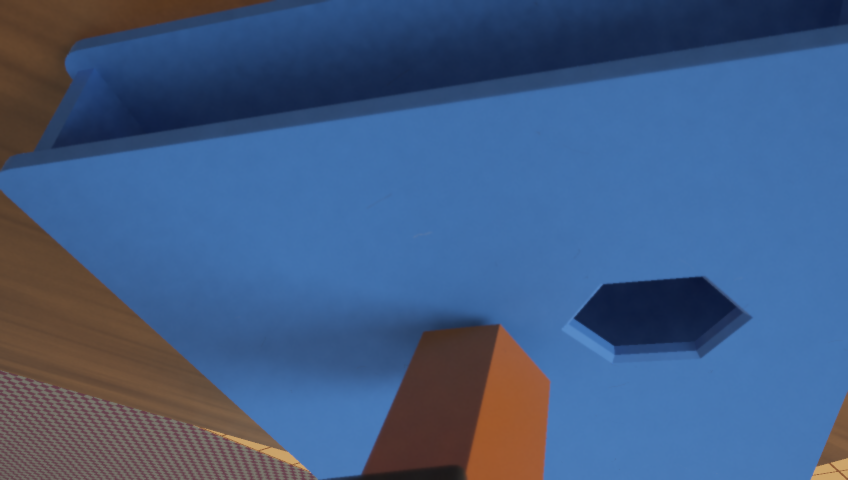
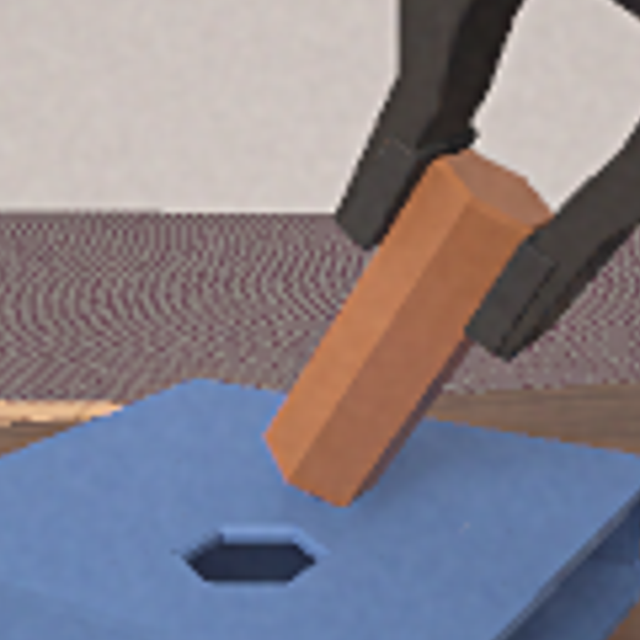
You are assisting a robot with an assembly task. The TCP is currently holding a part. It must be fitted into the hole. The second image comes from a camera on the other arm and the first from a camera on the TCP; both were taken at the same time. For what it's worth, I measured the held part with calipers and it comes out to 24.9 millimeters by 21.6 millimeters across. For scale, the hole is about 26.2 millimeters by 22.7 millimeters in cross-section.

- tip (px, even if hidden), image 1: [474, 383]
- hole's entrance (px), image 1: [653, 323]
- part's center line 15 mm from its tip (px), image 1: [460, 437]
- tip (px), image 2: [316, 465]
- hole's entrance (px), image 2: [252, 552]
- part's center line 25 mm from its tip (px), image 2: [376, 374]
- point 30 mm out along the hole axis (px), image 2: [247, 393]
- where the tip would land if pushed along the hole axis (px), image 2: [317, 495]
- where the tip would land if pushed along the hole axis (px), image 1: [476, 347]
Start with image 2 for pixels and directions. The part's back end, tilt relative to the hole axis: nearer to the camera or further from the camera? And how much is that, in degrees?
21° nearer
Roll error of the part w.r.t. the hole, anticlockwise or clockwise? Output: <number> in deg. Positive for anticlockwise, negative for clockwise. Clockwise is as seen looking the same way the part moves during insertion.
1
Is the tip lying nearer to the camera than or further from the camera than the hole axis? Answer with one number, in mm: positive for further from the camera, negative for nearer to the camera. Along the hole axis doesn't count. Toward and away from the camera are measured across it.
26.5
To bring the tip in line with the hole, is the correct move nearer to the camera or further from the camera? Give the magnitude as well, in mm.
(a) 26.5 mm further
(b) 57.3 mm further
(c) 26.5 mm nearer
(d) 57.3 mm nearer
c
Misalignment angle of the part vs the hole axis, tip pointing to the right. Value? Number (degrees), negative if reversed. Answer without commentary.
-27
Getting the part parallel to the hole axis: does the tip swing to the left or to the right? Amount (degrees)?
27° right
